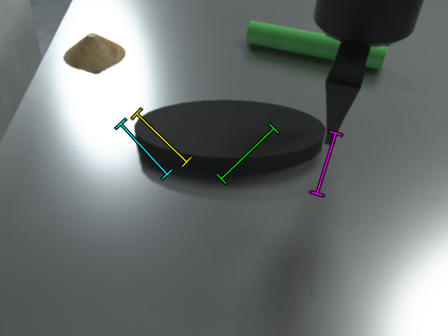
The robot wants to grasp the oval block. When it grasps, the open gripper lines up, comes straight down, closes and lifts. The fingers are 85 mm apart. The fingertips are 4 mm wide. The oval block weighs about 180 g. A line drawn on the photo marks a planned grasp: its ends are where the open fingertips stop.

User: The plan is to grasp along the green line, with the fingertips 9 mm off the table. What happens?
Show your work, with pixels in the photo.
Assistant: Open fingertips: (221, 178) and (273, 128)
Way in: a finger hits the oval block at (277, 122).
Answer: A finger hits the oval block on the way in.
